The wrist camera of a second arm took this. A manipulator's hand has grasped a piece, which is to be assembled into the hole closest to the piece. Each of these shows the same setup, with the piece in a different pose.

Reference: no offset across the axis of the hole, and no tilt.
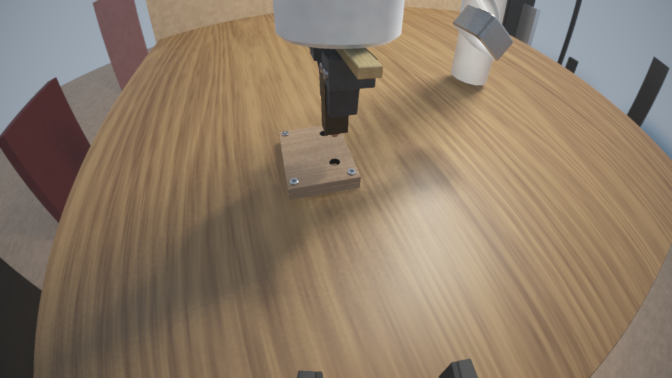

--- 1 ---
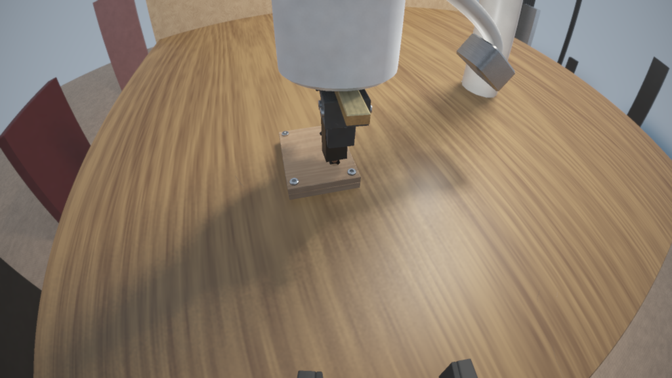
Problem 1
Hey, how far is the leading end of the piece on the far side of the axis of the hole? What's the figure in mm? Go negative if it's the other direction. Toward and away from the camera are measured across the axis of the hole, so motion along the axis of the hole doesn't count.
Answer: -2.4
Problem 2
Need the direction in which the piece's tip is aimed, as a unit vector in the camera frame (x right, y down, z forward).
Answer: [0.00, 0.68, 0.74]

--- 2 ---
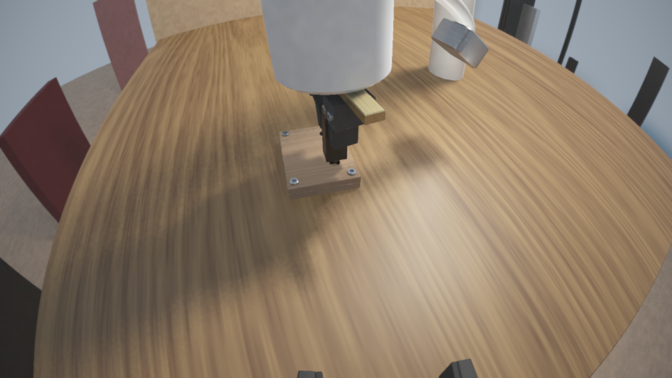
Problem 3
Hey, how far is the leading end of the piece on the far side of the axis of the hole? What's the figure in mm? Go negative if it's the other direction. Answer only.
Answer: 0.1
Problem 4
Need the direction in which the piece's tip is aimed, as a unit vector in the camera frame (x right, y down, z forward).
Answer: [0.00, 0.67, 0.74]

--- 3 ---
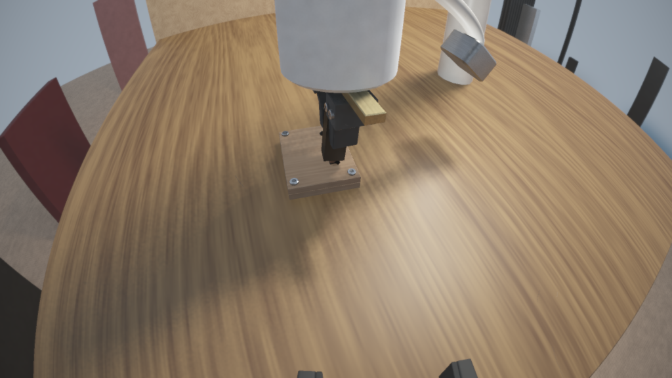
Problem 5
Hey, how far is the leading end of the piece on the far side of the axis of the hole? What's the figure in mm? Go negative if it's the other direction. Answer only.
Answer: -0.6
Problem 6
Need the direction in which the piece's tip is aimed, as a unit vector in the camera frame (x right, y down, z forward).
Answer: [-0.10, 0.70, 0.71]

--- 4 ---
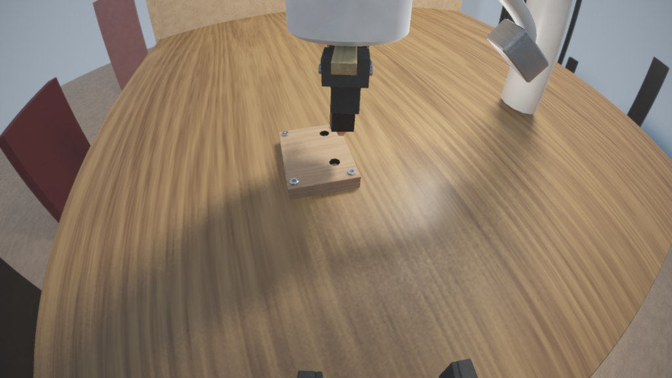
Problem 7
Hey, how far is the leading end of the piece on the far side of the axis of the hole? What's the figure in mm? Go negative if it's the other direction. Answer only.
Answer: 1.3
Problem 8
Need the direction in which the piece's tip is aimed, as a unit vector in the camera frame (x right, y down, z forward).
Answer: [-0.04, 0.76, 0.65]

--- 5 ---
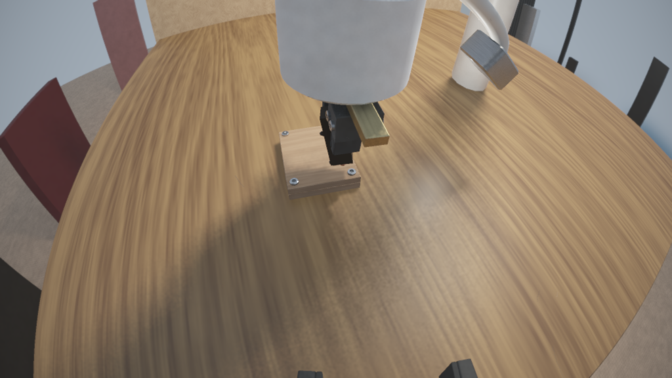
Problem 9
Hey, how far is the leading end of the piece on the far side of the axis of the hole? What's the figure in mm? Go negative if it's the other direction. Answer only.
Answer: -9.1
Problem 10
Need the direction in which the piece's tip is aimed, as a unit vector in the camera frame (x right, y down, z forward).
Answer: [0.16, 0.64, 0.76]
